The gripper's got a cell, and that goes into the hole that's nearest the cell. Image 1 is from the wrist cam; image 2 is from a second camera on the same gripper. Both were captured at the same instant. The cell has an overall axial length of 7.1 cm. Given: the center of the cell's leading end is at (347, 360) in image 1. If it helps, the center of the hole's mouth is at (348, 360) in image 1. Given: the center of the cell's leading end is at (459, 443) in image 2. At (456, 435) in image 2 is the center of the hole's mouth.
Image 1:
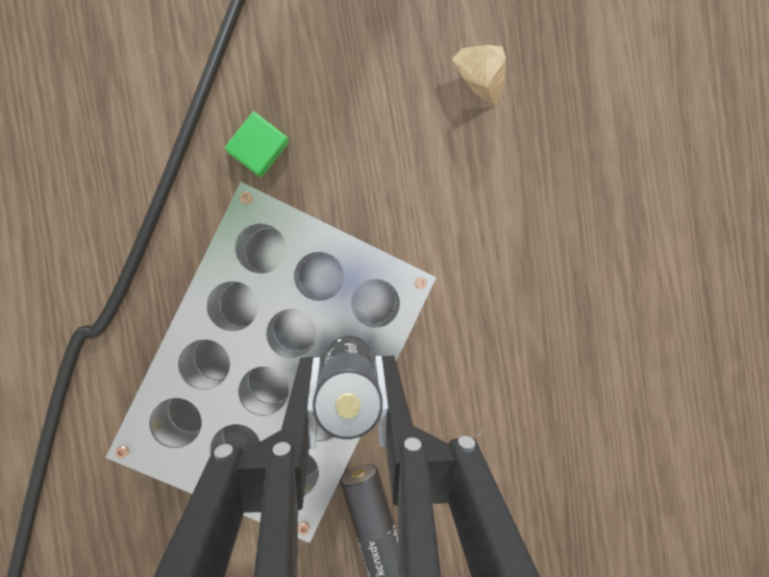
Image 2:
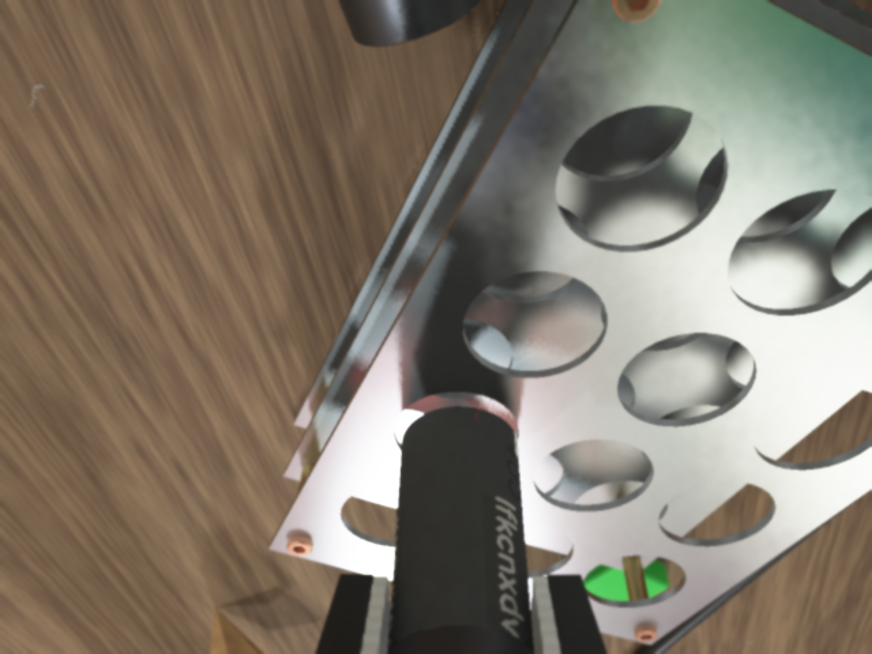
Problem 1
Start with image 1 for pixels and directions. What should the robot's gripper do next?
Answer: It's lined up and straight, so guide it straight in.
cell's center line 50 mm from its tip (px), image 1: (347, 387)
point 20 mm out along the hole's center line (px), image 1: (348, 368)
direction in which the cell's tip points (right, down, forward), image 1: [-0.09, -0.02, 1.00]
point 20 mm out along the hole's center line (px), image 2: (456, 530)
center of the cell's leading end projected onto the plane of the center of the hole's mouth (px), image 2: (459, 435)
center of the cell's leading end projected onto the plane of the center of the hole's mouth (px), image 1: (347, 359)
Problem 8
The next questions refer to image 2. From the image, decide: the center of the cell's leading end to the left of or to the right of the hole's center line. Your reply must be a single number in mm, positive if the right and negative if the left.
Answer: 1
